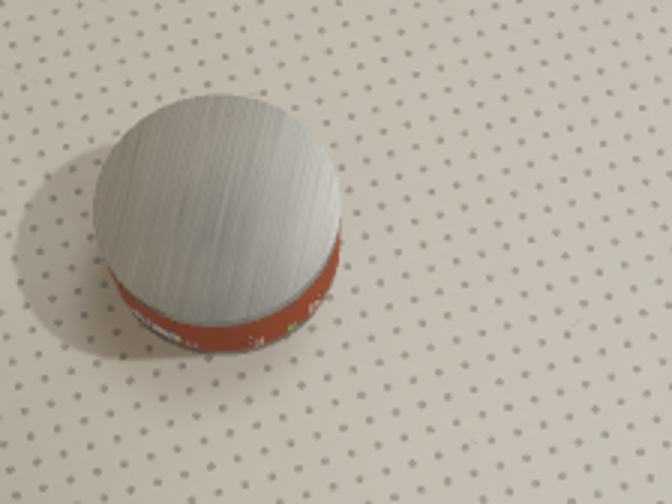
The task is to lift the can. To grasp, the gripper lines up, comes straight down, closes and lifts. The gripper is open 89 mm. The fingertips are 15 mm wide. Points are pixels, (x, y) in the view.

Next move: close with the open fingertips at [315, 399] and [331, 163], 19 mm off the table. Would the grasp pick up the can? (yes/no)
no
